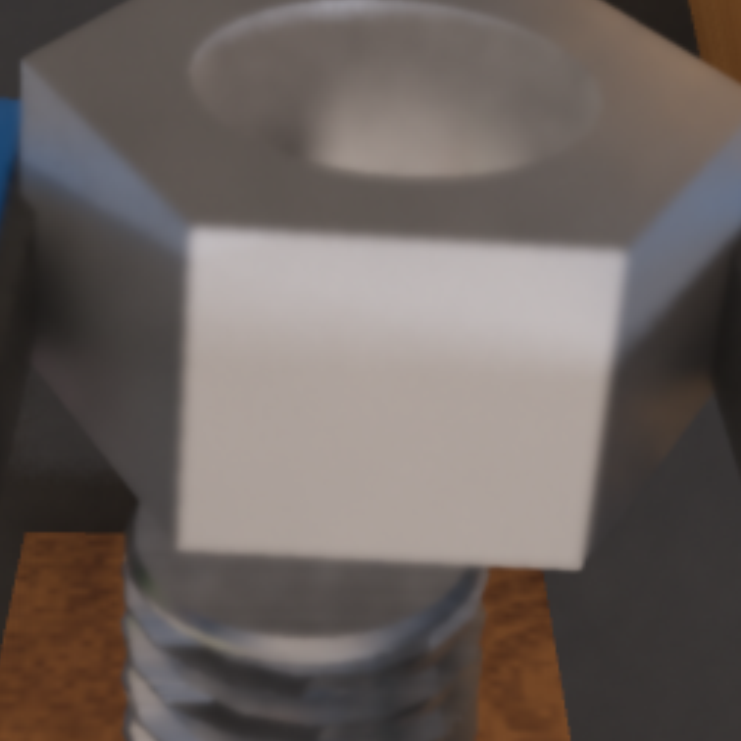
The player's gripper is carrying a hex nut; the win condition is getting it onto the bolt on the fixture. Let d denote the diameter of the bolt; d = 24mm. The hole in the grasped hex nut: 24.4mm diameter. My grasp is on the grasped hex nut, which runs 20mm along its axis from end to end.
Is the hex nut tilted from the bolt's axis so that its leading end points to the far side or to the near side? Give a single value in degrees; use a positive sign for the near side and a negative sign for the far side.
-1

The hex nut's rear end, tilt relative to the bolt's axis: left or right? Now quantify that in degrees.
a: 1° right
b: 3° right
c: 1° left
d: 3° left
b

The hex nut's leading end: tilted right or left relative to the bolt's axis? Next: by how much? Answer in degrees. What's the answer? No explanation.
3° left

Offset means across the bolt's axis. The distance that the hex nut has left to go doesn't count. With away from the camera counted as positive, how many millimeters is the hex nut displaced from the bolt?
3.0 mm

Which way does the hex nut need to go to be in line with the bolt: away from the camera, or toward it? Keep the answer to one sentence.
It needs to go toward the camera.
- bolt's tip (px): (304,527)
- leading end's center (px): (370,370)
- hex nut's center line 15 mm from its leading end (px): (388,160)
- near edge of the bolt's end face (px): (299,638)
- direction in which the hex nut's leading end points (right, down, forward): [-0.06, 0.91, 0.41]
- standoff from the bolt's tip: 10.0 mm
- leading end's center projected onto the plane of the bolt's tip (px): (366,501)
